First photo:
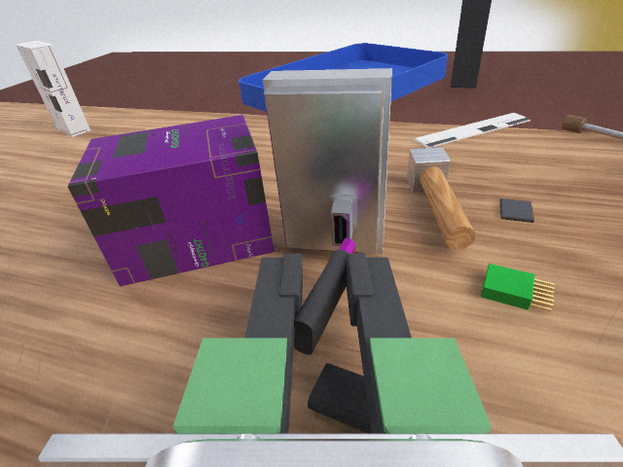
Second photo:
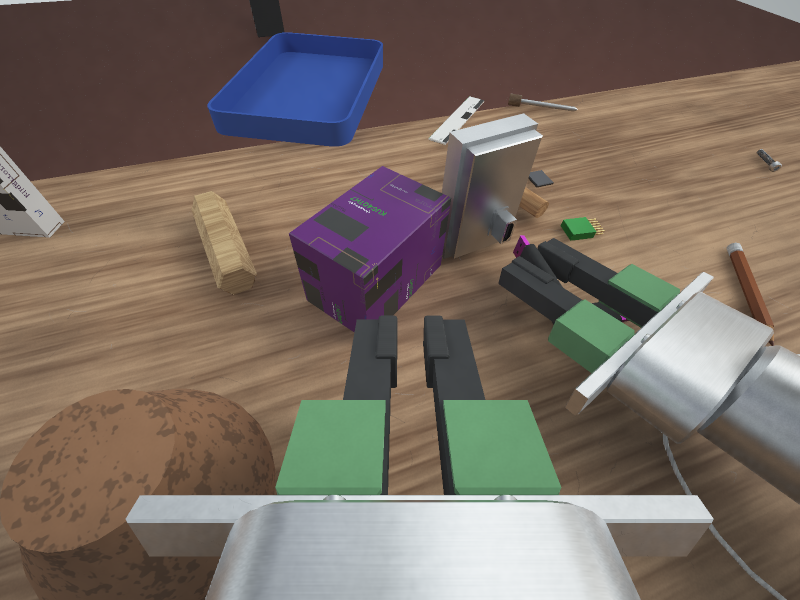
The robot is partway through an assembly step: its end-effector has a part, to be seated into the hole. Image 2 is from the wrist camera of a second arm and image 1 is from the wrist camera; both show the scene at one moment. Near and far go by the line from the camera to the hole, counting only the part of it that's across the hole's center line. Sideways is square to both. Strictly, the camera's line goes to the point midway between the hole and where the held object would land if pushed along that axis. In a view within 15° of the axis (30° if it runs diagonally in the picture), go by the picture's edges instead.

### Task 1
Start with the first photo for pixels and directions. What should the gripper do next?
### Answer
Tilt the part's back end 12.4 deg right and 2.5 deg towards the camera, pivoting on its tip. Twist it 3.9 deg counterclockwise, as seen from its back end. Shift the part 6 mm left and 4 mm towards the camera. Then push it straight in.
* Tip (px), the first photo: x=349, y=251
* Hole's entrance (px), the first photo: x=340, y=230
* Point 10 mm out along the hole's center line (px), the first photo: x=337, y=244
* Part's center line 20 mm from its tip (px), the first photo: x=332, y=283
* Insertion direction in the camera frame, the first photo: [0.19, -0.61, 0.77]
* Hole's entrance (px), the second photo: x=508, y=232
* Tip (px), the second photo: x=519, y=243
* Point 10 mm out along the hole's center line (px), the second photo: x=518, y=242
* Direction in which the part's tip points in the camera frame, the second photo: [-0.25, -0.77, 0.59]
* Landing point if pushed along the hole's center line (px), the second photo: x=512, y=236
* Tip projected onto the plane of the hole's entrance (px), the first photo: x=351, y=241
